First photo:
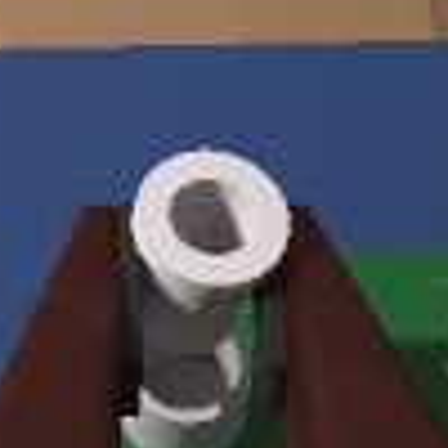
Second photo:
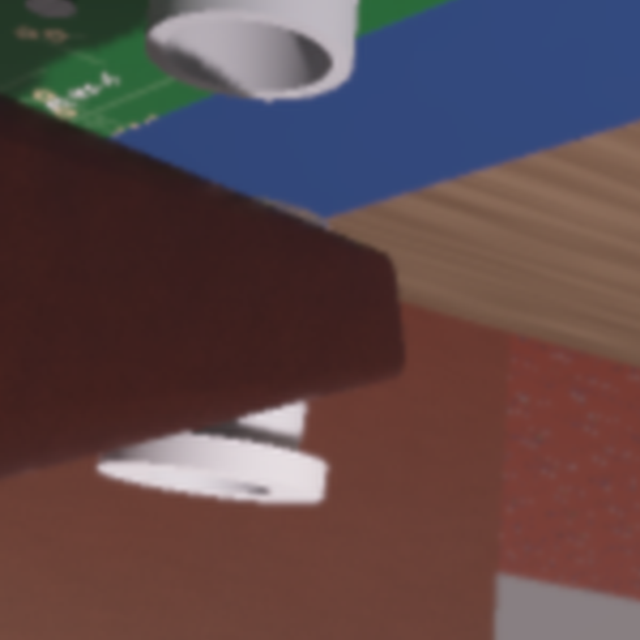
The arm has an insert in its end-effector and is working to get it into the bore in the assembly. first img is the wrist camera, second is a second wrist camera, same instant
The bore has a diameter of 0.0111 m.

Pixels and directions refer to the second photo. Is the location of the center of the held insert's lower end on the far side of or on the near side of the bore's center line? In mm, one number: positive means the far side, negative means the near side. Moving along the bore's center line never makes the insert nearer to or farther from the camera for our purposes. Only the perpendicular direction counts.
-0.2
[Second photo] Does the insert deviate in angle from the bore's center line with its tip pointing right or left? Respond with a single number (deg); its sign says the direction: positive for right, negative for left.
3
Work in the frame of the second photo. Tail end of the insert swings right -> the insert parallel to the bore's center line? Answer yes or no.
yes
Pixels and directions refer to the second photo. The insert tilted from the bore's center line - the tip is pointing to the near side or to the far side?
near side
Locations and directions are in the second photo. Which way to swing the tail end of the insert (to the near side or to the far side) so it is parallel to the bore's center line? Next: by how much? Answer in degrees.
near side, 6 degrees
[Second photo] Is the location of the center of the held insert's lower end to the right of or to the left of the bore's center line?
right
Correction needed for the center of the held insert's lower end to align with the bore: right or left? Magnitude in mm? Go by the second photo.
left, 1.0 mm
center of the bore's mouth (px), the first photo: (187, 361)
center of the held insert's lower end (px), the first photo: (183, 307)
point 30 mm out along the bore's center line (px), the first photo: (200, 217)
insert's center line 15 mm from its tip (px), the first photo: (208, 229)
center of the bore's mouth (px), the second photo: (248, 57)
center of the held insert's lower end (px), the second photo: (248, 216)
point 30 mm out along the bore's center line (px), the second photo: (204, 506)
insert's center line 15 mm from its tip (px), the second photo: (215, 447)
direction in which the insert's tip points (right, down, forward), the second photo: [0.12, -0.97, 0.19]
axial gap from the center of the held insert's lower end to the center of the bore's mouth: 11.0 mm
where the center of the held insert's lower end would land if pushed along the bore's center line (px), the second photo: (263, 57)
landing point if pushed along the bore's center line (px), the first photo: (179, 355)
